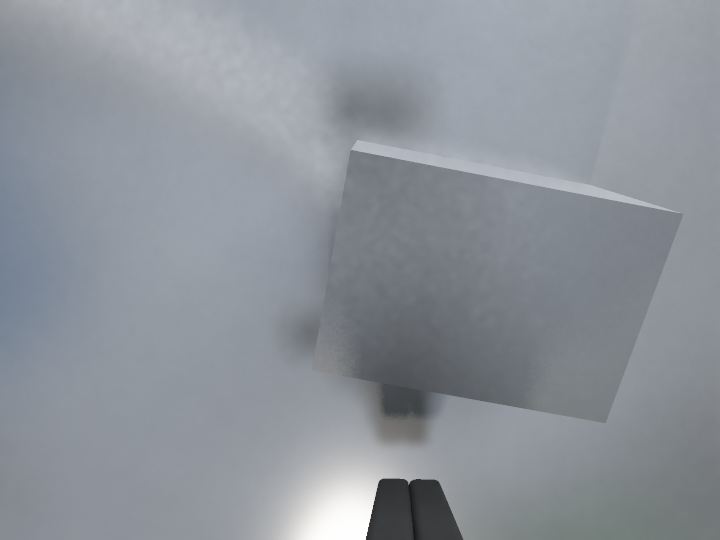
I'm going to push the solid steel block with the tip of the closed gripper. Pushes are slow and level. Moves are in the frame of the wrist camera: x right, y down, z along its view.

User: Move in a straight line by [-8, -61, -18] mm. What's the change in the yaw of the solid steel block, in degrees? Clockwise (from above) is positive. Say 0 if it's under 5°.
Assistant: 34
